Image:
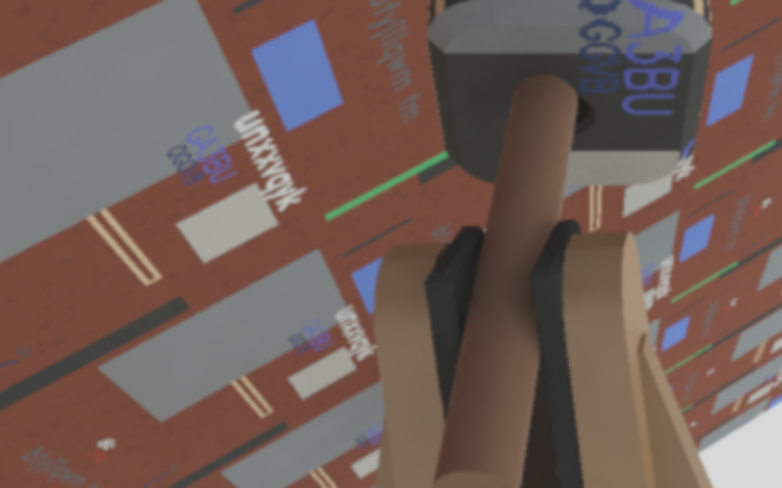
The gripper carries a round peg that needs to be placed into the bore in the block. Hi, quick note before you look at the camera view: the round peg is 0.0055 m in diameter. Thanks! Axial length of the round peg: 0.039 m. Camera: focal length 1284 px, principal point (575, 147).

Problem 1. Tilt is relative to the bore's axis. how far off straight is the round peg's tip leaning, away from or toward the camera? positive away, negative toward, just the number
+17°
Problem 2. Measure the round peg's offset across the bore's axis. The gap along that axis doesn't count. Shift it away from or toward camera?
Away
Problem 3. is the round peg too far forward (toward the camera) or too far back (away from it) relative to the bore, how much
too far forward, 4.3 mm
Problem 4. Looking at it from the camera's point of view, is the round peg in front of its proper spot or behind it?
front
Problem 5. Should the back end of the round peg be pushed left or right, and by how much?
Right, 6°
